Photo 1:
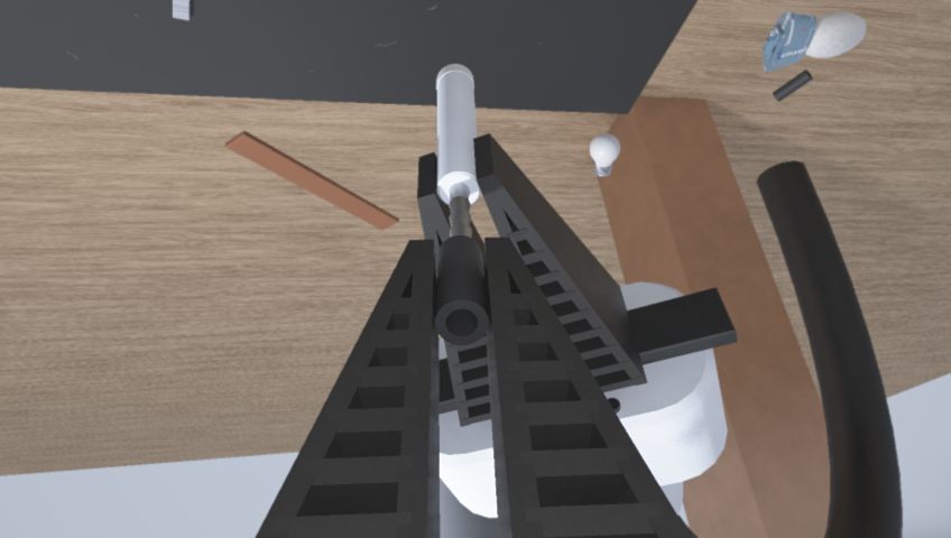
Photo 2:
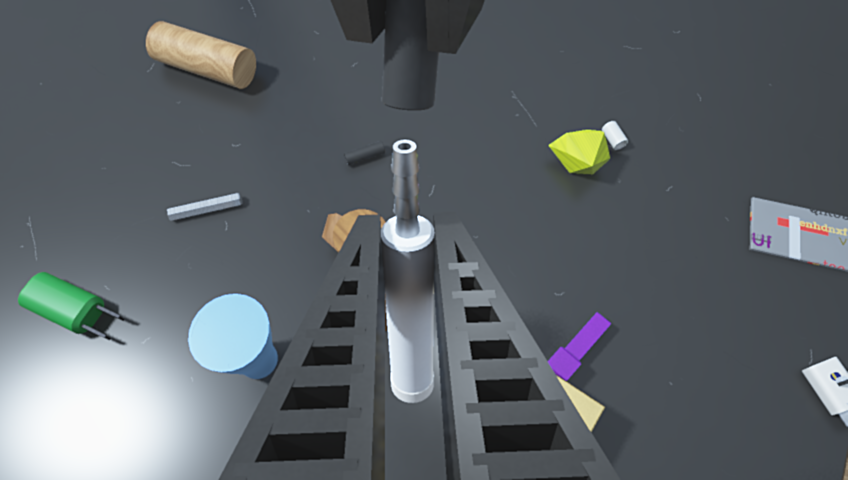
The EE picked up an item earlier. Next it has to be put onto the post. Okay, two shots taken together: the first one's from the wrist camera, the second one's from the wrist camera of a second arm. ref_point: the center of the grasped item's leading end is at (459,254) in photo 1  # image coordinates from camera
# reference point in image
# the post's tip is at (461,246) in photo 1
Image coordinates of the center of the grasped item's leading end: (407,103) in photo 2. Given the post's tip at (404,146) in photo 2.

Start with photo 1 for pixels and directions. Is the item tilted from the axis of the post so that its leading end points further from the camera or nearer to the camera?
Further

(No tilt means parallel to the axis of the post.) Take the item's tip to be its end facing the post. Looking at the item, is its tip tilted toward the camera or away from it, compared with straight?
away

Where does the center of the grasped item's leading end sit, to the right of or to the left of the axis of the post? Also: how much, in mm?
0.3 mm left

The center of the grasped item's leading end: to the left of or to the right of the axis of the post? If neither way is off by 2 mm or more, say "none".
none

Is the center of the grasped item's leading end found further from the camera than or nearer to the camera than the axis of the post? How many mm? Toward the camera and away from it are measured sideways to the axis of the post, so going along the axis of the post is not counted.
3.4 mm nearer
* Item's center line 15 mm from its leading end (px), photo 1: (460,290)
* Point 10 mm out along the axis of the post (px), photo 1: (462,279)
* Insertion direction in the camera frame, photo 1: [-0.03, -0.68, 0.73]
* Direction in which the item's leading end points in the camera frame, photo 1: [-0.02, -0.44, 0.90]
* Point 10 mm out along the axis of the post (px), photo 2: (402,94)
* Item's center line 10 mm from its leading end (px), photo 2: (412,42)
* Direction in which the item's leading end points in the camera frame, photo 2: [-0.07, 0.89, 0.45]
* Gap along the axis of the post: 6.3 mm
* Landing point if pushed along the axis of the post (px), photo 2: (408,135)
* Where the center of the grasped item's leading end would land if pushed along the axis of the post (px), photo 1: (459,234)

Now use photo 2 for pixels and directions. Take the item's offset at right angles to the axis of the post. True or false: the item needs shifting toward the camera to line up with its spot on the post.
True

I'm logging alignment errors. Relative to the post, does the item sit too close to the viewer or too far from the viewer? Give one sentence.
It sits too far from the viewer.
